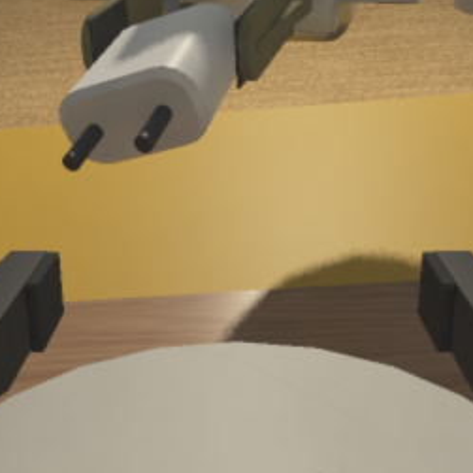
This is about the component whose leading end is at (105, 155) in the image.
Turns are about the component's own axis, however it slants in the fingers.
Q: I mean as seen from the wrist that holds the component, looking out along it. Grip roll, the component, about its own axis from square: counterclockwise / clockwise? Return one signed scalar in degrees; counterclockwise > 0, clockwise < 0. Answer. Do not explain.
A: -18
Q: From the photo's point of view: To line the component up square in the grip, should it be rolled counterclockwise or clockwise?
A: clockwise
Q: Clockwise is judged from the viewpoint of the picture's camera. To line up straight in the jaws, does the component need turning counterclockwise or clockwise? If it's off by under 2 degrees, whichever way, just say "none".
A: clockwise
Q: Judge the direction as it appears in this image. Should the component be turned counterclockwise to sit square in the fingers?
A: no
